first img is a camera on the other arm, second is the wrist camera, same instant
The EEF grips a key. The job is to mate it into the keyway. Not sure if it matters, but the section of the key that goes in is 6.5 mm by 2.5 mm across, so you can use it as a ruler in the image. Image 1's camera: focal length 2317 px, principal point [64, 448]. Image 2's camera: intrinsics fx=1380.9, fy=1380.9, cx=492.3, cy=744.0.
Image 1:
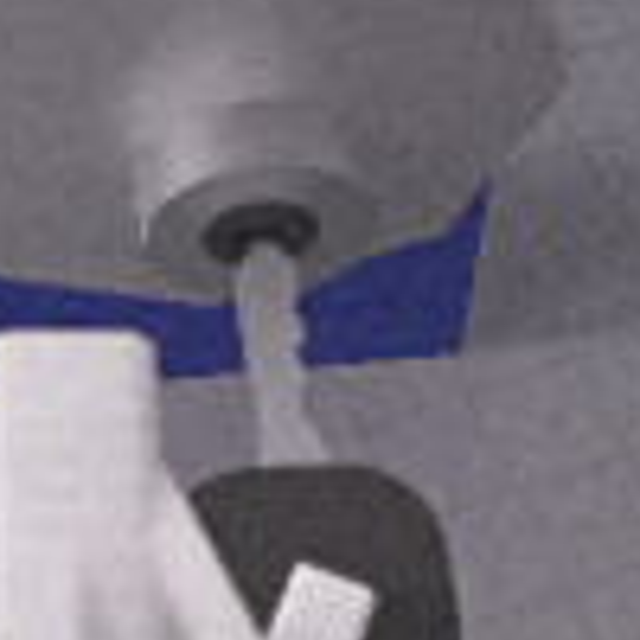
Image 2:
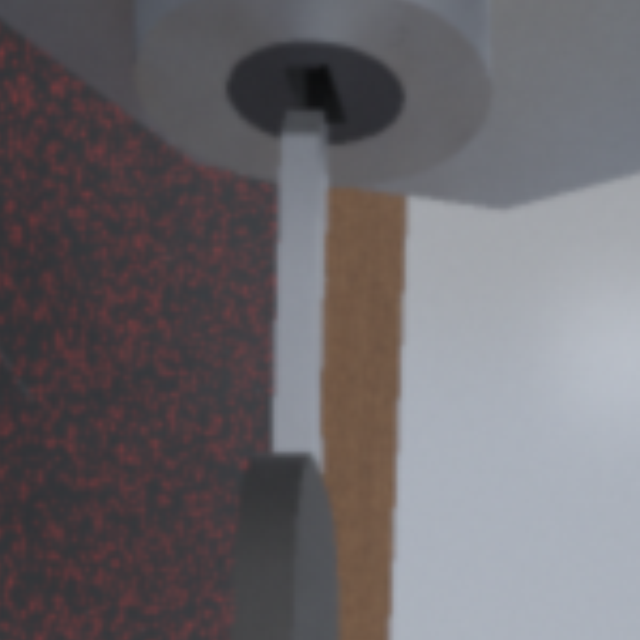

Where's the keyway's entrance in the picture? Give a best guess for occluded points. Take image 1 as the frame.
[260, 234]
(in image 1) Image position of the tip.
[264, 250]
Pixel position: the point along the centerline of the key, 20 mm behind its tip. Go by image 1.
[286, 417]
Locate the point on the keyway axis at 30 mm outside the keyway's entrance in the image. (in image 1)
[293, 485]
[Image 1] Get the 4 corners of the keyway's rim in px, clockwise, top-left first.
[227, 228], [294, 223], [293, 240], [226, 245]
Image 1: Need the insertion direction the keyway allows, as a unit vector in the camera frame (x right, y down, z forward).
[-0.07, -0.87, 0.49]
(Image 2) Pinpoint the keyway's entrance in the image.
[316, 95]
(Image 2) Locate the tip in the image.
[306, 119]
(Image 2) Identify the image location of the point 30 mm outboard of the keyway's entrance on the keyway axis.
[316, 510]
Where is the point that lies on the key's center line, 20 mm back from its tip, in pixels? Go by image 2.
[299, 392]
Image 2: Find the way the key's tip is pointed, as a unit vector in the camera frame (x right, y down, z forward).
[0.01, -0.99, 0.12]
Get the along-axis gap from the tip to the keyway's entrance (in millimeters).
1.6
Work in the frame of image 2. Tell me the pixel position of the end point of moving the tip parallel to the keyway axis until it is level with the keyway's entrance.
[306, 98]
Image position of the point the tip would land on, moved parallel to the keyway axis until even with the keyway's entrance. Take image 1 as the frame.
[262, 238]
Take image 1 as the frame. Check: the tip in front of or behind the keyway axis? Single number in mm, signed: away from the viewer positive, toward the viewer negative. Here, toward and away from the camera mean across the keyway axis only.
+0.8
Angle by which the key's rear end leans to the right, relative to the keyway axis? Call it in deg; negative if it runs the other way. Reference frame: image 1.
0
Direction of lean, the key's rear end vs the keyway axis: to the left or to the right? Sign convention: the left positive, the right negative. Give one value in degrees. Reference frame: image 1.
0
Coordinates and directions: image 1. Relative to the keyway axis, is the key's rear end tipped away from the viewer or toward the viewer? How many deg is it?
1° away
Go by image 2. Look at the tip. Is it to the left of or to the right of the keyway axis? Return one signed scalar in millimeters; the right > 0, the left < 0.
-0.7
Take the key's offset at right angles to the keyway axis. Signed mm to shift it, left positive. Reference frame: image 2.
-0.7 mm
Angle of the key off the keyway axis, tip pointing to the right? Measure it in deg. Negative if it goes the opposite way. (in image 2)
+1
